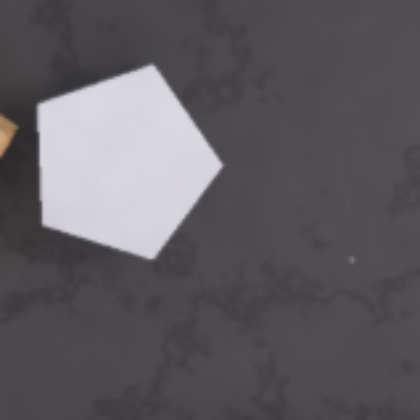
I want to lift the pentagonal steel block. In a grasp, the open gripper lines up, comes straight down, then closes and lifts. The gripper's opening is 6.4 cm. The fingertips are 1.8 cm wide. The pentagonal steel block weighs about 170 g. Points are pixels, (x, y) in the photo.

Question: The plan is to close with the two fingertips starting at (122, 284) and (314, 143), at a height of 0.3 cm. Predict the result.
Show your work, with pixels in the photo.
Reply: Way in: clear.
The fingers overlap it by 1.1 cm from their tips.
They only catch its edge, so the first finger pushes it aside.
Answer: A finger catches its edge, and pushes it aside.
